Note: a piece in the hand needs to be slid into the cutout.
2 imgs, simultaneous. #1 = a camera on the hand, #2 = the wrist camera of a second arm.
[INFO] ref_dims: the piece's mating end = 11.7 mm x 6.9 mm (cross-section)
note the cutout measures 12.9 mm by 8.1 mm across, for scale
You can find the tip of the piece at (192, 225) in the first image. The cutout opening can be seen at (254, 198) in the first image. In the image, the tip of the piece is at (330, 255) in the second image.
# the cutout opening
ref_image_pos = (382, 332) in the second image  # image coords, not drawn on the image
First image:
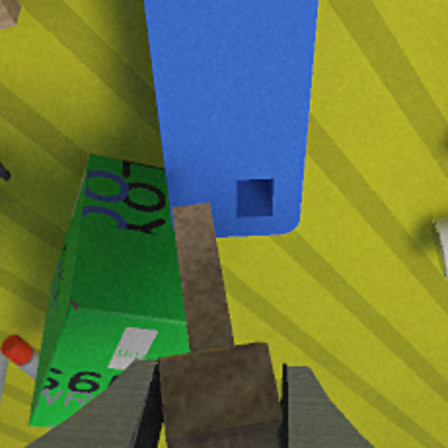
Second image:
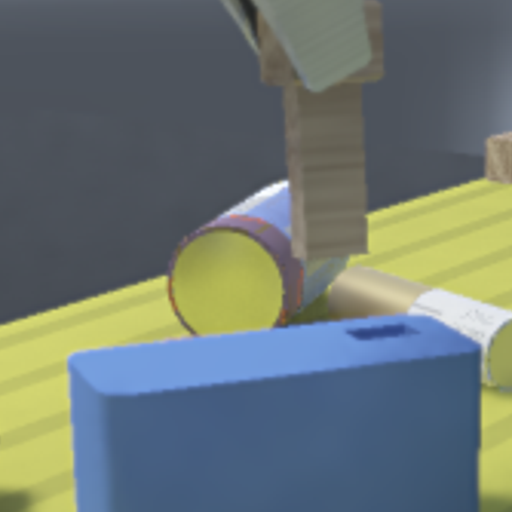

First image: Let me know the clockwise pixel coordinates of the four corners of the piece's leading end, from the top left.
(171, 207), (209, 202), (212, 241), (176, 246)
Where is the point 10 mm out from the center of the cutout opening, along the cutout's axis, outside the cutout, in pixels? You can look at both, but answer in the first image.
(257, 234)
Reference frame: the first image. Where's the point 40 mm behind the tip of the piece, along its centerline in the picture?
(223, 434)
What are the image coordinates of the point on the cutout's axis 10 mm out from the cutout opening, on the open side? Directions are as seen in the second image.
(382, 280)
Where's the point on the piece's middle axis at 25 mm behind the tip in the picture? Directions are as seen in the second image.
(323, 111)
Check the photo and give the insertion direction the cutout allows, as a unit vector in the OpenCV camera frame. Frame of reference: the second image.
[0.01, 0.95, 0.31]
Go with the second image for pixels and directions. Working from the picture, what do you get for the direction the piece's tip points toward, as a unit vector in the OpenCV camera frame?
[0.05, 0.98, 0.21]
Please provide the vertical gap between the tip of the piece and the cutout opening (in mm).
19 mm
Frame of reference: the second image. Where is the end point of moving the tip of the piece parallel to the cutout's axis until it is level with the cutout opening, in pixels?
(331, 358)
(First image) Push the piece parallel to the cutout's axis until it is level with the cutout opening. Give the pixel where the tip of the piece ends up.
(192, 152)
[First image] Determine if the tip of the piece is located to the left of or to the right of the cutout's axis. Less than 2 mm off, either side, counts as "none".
Left
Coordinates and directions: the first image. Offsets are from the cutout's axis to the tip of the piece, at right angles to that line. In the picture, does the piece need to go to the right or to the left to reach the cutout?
It needs to go to the right.
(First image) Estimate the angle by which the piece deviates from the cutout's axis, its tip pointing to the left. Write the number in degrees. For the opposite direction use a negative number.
6.4
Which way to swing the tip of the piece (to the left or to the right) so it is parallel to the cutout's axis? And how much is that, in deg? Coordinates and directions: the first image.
Right, 6.4°
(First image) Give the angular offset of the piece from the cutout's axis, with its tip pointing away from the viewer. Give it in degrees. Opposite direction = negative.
-0.1
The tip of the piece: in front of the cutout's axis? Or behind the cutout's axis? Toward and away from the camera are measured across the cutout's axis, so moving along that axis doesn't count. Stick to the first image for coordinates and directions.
In front
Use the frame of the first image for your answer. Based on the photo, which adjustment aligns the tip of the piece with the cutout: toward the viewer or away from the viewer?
Away
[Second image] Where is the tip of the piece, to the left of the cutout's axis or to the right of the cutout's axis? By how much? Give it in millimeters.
Left, 9 mm
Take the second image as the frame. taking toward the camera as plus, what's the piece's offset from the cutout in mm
+18 mm
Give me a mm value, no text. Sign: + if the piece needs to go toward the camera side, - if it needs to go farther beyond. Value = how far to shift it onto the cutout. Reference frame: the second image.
-18
